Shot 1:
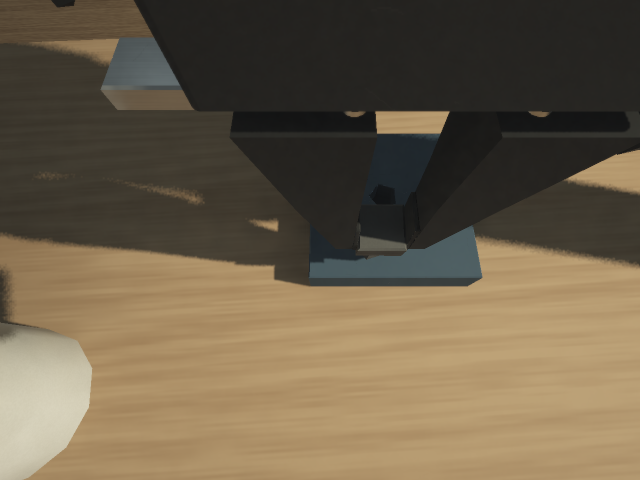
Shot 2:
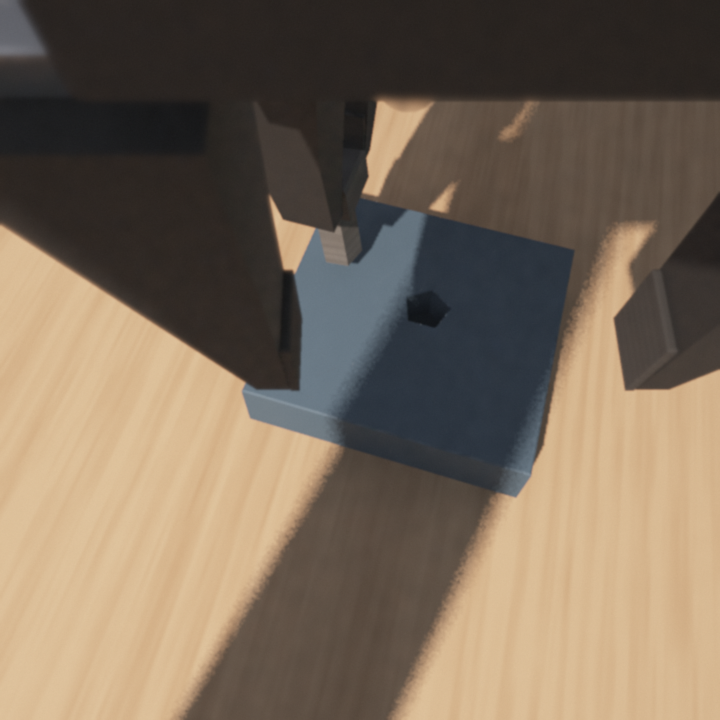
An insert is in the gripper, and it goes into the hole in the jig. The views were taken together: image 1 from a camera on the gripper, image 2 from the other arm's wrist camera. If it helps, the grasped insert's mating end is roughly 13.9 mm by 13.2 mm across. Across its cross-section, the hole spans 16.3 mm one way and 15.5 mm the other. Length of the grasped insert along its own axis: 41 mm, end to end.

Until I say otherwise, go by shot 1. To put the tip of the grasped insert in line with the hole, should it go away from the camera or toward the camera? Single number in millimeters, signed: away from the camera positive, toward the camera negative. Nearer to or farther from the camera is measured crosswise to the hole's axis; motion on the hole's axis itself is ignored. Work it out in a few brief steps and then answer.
Shot 1: tip at [370, 247], hole at [383, 195]
Shot 2: tip at [342, 251], hole at [426, 308]
Let g be the gap along the axis, d the offset away from shot 1's camera, and s the offset to the right in shot 1
s ≈ 1.6 mm
In shot 1 it looks -28.7 mm out along the axis: 0.51 g + 0.86 d - 0.01 s = -28.7
In shot 2 it looks 15.2 mm out along the axis: 0.57 g - 0.35 d - 0.74 s = 15.2
Solving: g = 6.1 mm, d = -36.9 mm
Answer: 36.9
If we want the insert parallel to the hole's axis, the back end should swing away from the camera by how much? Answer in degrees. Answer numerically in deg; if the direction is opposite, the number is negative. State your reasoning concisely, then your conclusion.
If it were straight, the insert would be seen about 21° from end-on
It's seen about 14° from end-on
Its back end leans 21 - 14 = 7° toward the camera, so its tip points away from the camera
Answer: 7
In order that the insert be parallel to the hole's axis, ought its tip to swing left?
No
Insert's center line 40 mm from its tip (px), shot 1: [381, 226]
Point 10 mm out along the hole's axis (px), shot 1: [386, 187]
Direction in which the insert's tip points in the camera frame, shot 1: [0.00, 0.25, 0.97]
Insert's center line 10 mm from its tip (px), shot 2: [338, 233]
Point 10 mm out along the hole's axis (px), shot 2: [429, 292]
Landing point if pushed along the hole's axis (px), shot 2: [342, 262]
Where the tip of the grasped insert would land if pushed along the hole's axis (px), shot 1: [368, 250]
